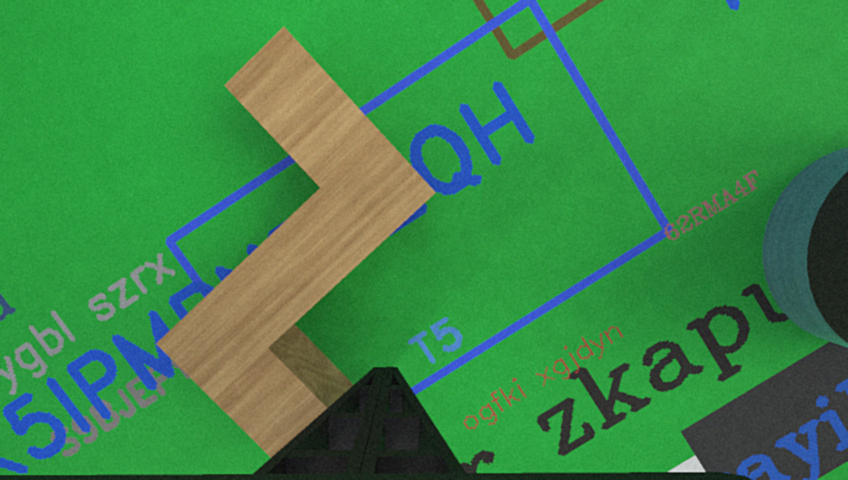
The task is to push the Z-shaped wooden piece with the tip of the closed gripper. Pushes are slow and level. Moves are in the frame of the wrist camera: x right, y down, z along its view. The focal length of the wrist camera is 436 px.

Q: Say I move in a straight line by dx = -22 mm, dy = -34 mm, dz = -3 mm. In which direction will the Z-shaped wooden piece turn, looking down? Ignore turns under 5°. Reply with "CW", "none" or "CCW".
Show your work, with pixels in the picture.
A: The push goes from [385, 376] to [302, 252].
In the picture, it goes mostly up.
The center of mass is at [305, 262].
The push's line passes through the center of mass.
Pushing up, through the center of mass, slides it with almost no turn.
Answer: none
